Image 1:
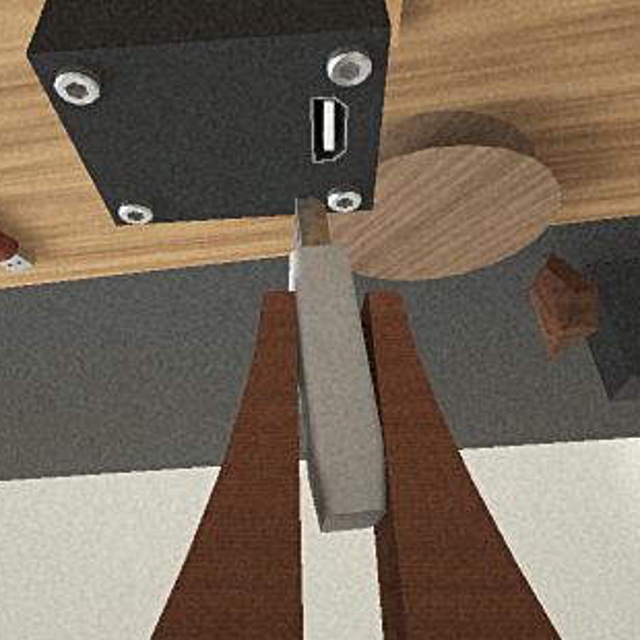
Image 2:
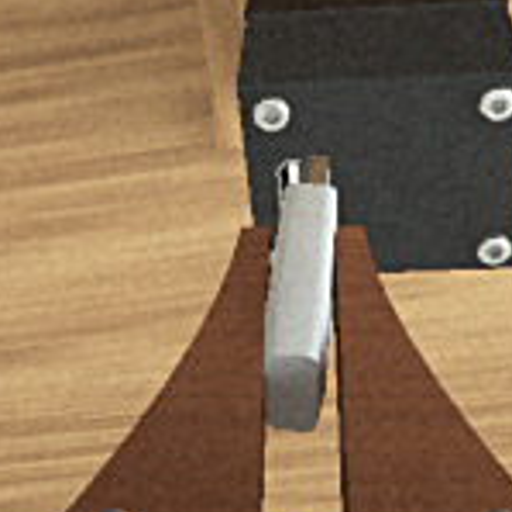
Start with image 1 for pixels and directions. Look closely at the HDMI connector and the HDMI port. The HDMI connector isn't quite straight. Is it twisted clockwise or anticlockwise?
clockwise
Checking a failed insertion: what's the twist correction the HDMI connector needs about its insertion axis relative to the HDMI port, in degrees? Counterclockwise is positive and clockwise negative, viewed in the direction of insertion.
4°
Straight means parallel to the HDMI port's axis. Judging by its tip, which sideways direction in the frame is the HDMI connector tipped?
Left
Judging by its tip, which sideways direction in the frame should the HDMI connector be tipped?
Right
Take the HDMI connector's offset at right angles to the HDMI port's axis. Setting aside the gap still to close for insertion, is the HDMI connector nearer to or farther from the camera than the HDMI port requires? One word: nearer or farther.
farther
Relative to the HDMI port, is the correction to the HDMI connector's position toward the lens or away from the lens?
Toward the lens
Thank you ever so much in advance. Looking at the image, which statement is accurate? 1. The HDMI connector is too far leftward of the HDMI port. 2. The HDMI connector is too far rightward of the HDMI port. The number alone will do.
1
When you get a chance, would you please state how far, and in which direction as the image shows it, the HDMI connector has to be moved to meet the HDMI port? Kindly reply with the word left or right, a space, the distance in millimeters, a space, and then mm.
right 5 mm
